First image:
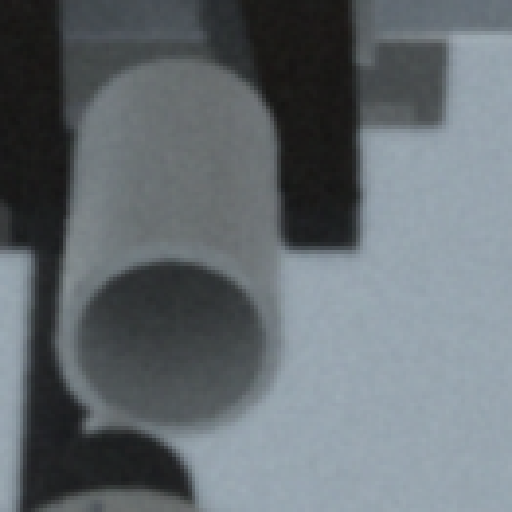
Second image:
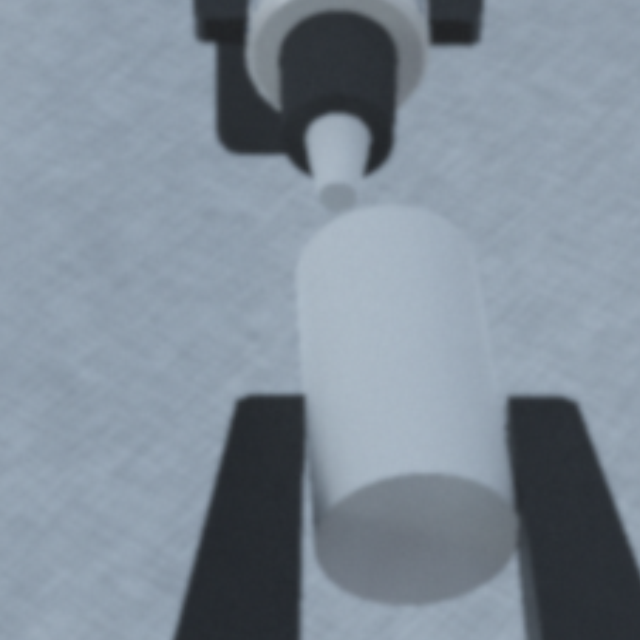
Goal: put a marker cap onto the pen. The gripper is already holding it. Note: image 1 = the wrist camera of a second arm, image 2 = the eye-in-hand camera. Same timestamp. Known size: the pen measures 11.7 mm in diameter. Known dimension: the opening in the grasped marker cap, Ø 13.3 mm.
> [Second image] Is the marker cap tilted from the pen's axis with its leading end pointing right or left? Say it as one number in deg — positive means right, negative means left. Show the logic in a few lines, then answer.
Leading end at (386, 271)
30 mm back along its center line: (416, 533)
If it were straight, that would be at (391, 535)
The difference has a component of 24.2 px right
At about 13.01 px/mm, that's 24.2 / 13.01 = 1.9 mm
Its rear end leans asin(1.9 / 30) = 4° that way, so its leading end points left
Final answer: -4
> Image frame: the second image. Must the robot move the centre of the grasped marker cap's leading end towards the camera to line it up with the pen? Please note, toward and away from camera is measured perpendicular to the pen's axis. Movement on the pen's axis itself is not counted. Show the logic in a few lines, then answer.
Leading end at (386, 271), pen at (337, 197)
Gap along the axis ≈ 6.9 mm
Pushed straight on, it lands at (384, 219)
Its miss has a component of 23.2 px away from the camera
Scale that way ≈ 8.45 px/mm
Offset = 23.2 / 8.45 = 2.7 mm
Final answer: yes
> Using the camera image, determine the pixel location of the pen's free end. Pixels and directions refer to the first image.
(110, 429)
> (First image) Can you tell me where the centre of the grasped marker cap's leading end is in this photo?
(170, 344)
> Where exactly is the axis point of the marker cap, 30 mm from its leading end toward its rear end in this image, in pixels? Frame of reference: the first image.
(176, 155)
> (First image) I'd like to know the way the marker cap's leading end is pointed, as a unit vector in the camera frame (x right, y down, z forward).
[-0.06, 0.56, -0.83]
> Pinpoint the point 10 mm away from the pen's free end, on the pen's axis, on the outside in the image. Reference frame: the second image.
(337, 272)
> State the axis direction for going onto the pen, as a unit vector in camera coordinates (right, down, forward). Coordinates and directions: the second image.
[-0.01, -0.70, 0.71]
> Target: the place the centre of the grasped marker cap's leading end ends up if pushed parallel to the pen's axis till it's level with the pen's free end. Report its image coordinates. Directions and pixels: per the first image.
(175, 396)
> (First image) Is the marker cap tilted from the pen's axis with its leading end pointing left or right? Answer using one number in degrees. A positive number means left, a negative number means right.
+4
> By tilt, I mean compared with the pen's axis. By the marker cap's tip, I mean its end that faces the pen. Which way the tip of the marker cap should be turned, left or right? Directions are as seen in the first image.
It should be turned to the right.
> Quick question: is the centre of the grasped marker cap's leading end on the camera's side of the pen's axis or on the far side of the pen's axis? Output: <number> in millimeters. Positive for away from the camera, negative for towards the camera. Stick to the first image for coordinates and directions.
-2.3
